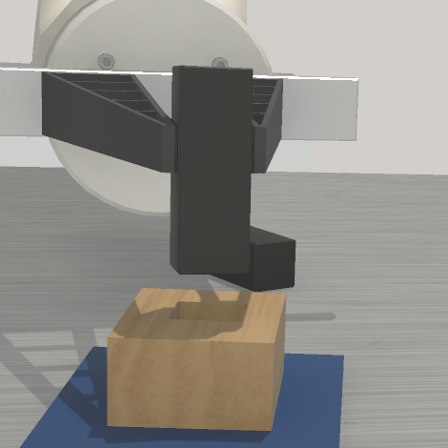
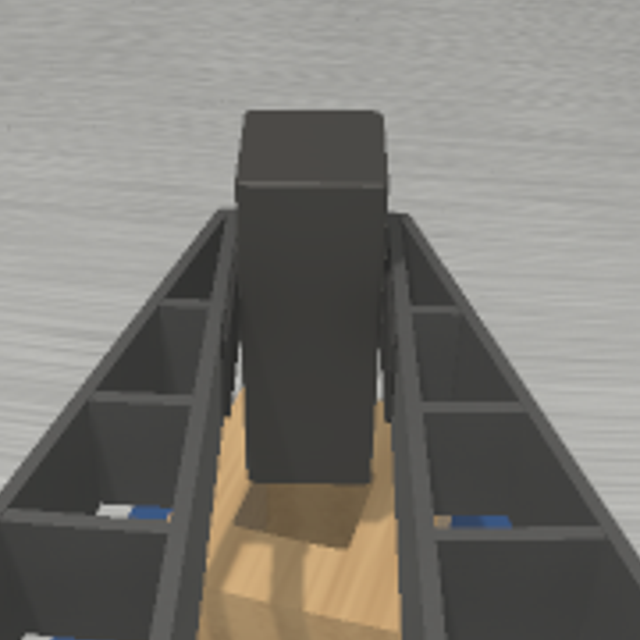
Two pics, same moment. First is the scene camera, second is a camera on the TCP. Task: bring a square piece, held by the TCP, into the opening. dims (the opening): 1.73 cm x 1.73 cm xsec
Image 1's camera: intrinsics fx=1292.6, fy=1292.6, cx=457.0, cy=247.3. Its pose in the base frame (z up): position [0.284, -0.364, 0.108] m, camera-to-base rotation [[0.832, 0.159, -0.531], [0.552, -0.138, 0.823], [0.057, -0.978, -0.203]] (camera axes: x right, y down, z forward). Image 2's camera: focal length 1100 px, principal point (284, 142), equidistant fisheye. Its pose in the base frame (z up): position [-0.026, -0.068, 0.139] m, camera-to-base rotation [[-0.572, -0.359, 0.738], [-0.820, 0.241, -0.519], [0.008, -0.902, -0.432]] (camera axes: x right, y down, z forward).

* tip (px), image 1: (208, 269)
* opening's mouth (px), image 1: (208, 311)
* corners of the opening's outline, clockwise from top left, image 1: (178, 301), (247, 303), (241, 321), (167, 319)
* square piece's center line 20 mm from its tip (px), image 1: (210, 187)
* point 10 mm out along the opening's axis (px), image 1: (209, 271)
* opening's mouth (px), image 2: (306, 498)
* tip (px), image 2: (309, 441)
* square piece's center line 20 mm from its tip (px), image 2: (311, 334)
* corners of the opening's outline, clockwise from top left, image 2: (268, 449), (377, 472), (347, 551), (230, 524)
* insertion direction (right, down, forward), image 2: [-0.01, 0.90, 0.43]
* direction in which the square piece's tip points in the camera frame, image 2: [0.01, 0.86, 0.51]
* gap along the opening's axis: 10.6 mm
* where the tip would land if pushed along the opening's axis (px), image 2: (308, 495)
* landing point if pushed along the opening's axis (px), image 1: (208, 312)
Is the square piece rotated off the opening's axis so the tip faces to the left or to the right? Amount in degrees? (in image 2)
1° right
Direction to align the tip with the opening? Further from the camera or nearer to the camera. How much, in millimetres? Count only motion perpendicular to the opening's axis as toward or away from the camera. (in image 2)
0.7 mm nearer
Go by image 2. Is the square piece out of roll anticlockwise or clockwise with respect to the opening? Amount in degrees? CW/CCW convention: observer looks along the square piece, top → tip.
15° anticlockwise
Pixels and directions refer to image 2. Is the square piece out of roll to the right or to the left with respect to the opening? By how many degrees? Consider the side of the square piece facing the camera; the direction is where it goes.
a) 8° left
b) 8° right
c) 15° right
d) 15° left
c
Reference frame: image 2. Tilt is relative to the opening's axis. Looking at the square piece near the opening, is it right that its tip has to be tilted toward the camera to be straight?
Yes
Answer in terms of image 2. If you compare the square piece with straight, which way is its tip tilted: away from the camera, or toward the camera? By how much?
Away from the camera, 5 degrees
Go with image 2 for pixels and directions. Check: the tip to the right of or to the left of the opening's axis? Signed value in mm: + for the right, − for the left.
0.3
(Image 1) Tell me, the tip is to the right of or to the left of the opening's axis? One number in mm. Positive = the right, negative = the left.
-0.2
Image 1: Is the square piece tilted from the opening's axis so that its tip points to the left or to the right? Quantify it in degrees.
0°
